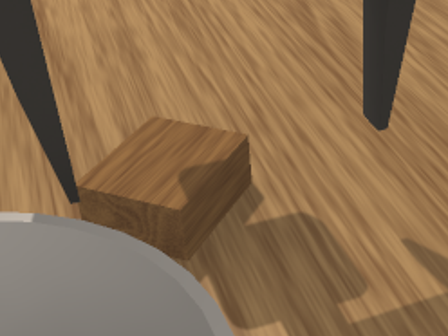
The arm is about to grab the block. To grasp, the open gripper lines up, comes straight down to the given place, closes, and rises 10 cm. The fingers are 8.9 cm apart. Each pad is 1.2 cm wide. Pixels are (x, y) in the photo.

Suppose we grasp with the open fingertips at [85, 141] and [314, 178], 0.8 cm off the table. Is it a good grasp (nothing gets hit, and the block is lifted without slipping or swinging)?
Yes
